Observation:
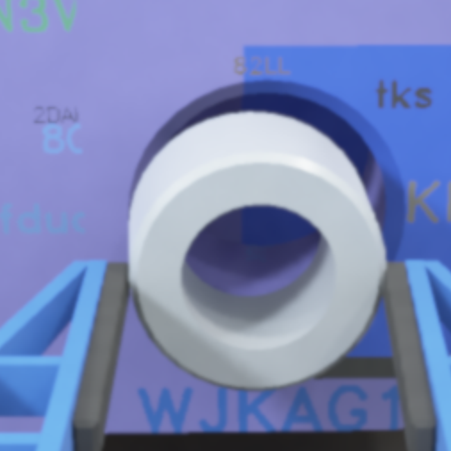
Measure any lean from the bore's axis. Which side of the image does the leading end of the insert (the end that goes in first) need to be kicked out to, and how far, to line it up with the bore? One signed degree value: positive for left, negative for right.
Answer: -3°

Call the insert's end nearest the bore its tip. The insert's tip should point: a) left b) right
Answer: b

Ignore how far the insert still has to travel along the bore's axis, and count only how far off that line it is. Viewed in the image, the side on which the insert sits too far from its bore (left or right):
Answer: Left

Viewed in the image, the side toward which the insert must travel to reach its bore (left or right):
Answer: Right
